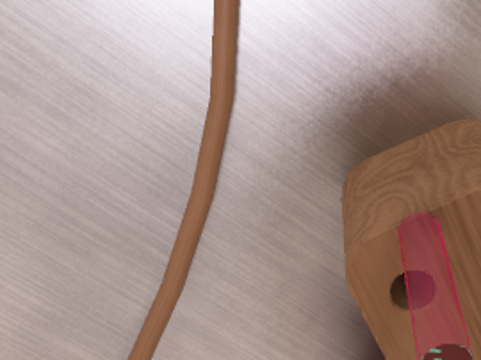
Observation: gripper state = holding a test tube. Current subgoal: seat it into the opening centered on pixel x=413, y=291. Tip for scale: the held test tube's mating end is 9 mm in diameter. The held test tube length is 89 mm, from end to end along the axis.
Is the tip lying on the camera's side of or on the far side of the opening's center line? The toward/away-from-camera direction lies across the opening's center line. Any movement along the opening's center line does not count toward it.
camera's side
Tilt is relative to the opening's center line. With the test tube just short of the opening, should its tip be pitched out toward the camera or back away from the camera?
Back away from the camera
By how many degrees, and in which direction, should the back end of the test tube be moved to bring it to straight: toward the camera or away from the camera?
3°, toward the camera
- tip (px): [419, 229]
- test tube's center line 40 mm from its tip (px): [443, 350]
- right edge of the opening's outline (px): [435, 286]
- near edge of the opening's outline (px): [409, 271]
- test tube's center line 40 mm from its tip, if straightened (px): [445, 340]
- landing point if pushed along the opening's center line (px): [417, 223]
